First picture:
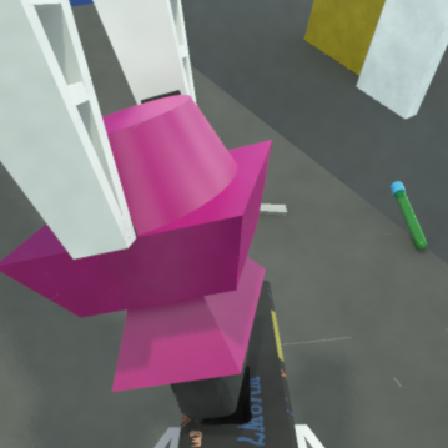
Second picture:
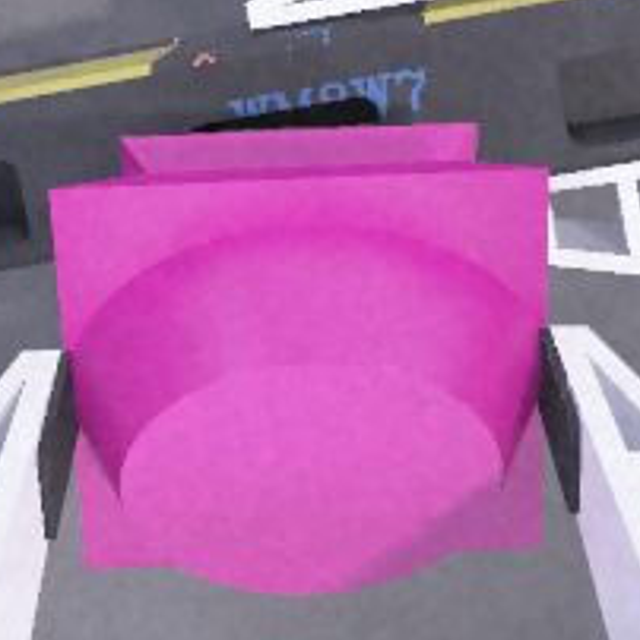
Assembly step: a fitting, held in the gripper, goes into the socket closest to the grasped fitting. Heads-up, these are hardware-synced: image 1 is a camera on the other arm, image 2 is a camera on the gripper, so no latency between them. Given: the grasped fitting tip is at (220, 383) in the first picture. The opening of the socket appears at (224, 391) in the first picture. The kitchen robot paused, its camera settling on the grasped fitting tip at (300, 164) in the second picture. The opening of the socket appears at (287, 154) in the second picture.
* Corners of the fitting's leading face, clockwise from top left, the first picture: (208, 357), (248, 351), (234, 415), (186, 420)
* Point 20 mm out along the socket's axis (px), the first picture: (223, 328)
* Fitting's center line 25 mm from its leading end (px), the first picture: (193, 307)
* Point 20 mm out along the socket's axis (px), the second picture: (270, 183)
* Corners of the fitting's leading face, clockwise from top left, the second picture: (209, 131), (387, 124), (388, 197), (214, 205)
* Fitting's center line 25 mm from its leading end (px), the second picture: (303, 243)
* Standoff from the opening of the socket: 4.0 mm
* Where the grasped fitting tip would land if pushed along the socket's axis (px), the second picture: (303, 159)
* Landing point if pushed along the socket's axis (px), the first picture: (220, 396)
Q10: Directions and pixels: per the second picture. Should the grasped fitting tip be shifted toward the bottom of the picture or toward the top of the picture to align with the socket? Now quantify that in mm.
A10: 0.7 mm up
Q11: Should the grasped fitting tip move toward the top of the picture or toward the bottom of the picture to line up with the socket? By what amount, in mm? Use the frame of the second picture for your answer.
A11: 0.7 mm up
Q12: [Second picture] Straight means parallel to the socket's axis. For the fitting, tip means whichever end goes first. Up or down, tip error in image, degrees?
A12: Up 14°
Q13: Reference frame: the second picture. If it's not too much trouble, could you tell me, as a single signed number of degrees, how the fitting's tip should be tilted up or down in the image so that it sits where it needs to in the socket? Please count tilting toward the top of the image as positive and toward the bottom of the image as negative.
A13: -14°
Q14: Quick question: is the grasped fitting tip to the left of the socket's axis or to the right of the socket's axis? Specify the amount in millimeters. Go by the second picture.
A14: 2.6 mm right
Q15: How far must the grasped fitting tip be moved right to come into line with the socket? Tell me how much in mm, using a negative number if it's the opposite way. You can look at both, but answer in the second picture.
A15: -2.6
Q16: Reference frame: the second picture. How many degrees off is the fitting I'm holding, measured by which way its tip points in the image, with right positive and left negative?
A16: -8°
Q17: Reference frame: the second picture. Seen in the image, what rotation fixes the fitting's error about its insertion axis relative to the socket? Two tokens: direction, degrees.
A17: anticlockwise 10
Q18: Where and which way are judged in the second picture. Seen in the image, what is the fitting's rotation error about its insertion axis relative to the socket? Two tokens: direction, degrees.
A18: clockwise 10
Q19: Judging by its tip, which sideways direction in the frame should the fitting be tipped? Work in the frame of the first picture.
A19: Left
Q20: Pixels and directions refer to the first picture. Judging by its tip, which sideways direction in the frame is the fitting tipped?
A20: Right
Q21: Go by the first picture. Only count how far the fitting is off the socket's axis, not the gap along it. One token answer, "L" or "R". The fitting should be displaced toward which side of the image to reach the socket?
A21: R
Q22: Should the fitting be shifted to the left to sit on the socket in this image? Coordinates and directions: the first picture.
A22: No
